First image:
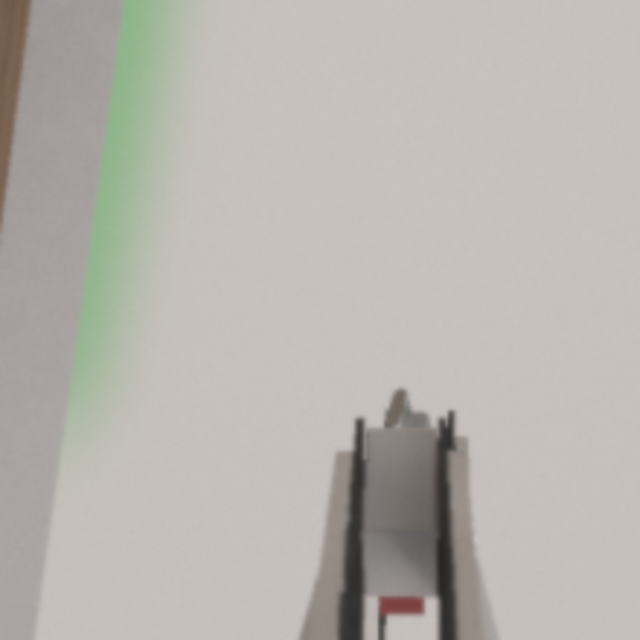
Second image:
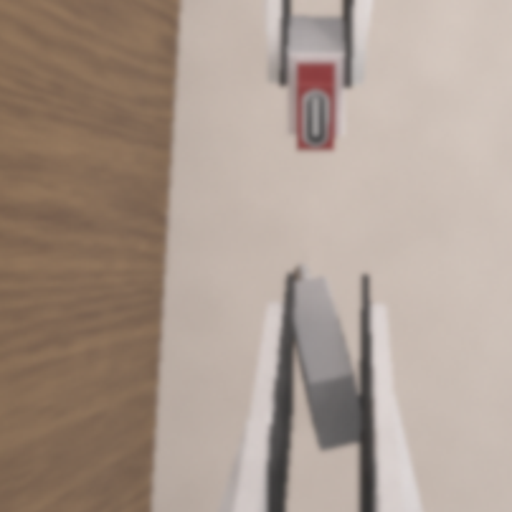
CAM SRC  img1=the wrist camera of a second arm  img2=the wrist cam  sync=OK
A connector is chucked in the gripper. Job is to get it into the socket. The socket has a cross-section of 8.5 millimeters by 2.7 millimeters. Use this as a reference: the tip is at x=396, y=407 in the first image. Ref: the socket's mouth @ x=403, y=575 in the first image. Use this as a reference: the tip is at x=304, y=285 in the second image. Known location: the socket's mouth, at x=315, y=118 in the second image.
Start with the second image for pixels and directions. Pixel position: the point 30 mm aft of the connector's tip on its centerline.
x=334, y=402
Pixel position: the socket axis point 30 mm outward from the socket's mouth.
x=315, y=229
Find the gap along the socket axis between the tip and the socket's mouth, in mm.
2.2 mm
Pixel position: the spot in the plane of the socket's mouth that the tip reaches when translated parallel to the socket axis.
x=304, y=277
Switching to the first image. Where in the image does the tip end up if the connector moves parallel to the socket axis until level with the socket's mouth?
x=396, y=398
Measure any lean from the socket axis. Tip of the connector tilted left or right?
Left
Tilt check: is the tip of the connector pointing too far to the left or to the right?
left
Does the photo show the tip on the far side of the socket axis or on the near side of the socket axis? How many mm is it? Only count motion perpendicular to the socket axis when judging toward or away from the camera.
Far side, 29.6 mm
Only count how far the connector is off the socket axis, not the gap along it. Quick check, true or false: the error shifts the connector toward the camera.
False
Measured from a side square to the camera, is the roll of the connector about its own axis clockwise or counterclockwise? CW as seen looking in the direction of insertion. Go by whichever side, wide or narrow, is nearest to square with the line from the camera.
Counterclockwise
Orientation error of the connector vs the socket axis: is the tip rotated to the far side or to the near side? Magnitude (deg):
Far side, 7 degrees
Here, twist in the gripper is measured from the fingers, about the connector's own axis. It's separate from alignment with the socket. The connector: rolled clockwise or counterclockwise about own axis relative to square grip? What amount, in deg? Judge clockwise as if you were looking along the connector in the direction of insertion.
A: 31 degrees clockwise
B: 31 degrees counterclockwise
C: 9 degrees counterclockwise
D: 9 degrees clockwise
C
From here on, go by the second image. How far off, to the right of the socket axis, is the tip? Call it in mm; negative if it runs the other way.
-1.6
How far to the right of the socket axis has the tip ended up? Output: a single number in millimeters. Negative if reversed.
-1.6
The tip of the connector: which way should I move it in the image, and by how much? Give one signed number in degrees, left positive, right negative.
-8°
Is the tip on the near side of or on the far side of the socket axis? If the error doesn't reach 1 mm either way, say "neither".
Far side
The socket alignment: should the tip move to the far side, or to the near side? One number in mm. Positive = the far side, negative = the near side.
-29.5
